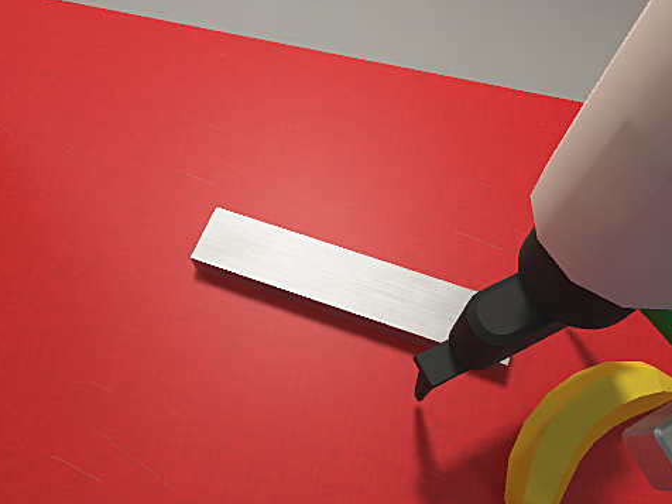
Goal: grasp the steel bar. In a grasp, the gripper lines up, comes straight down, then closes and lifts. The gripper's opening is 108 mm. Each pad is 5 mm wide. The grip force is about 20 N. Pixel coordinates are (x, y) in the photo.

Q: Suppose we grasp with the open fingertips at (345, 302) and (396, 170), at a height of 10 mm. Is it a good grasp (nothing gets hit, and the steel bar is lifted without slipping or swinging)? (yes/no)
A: no
